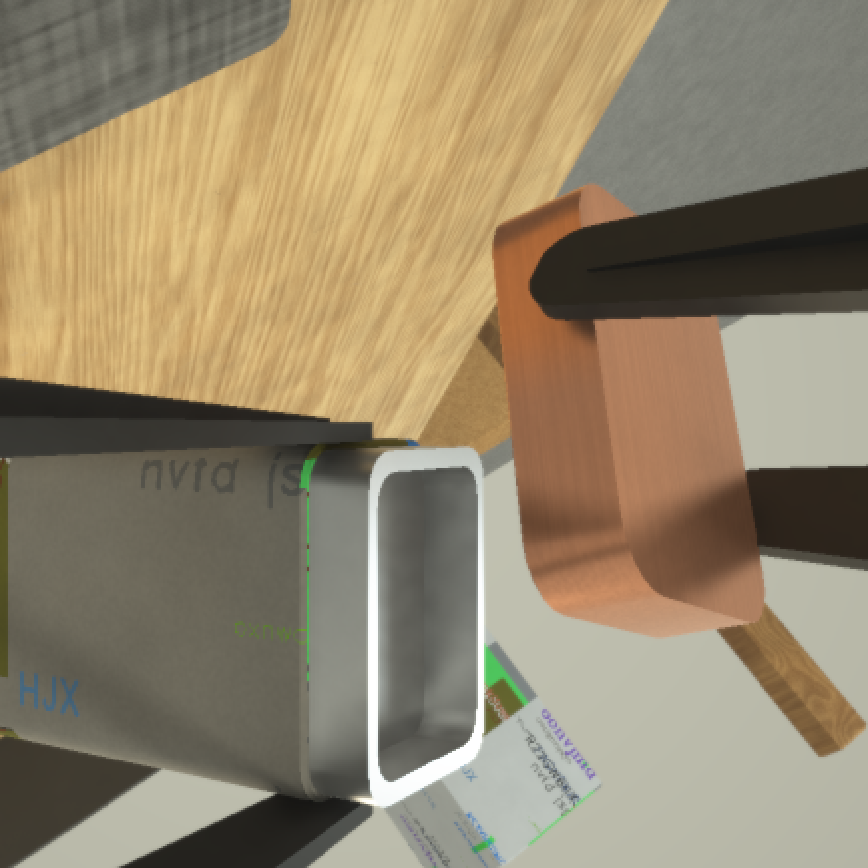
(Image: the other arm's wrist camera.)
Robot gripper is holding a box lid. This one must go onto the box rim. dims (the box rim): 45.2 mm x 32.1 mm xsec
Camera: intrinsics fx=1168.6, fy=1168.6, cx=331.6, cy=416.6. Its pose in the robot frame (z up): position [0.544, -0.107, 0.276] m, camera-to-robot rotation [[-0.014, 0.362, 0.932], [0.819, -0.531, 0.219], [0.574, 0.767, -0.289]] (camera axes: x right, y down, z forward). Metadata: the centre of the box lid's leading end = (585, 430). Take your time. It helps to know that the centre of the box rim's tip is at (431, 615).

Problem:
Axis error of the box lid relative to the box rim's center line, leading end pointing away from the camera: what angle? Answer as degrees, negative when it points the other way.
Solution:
7
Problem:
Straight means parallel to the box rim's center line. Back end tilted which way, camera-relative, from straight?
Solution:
Toward the camera.
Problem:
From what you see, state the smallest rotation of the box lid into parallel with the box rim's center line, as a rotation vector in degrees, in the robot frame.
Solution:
[10, 13, -3]
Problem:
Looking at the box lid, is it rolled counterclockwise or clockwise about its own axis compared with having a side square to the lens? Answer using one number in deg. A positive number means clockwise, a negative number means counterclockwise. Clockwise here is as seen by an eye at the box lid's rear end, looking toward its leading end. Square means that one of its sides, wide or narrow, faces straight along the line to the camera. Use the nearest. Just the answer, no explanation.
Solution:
22
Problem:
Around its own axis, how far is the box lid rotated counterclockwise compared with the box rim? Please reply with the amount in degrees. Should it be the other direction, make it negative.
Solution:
-16
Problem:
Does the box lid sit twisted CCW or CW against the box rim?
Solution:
It sits twisted 16° CW.
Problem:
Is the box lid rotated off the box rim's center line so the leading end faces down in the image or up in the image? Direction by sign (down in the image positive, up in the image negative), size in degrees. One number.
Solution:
15
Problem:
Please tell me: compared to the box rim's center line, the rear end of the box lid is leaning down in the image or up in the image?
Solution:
Up
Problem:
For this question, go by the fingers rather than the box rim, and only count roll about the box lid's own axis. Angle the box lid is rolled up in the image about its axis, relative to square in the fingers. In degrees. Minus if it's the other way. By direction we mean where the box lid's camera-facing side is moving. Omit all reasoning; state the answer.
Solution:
-23
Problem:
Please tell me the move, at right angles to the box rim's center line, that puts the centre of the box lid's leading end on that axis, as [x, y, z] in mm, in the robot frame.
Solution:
[7.3, -14.8, 19.1]
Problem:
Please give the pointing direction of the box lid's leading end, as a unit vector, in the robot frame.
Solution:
[0.67, -0.63, -0.40]
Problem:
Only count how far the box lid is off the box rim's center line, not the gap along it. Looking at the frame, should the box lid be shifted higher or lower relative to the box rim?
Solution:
Lower
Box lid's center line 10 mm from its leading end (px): (658, 409)
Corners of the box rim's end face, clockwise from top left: (369, 451), (483, 446), (483, 754), (369, 817)
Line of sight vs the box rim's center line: 62°
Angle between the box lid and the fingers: 17°
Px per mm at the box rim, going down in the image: 7.5
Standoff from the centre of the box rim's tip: 21 mm
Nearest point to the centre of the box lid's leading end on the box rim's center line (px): (579, 631)
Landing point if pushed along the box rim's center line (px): (439, 429)
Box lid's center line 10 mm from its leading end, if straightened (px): (663, 431)
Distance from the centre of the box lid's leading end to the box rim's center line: 25 mm
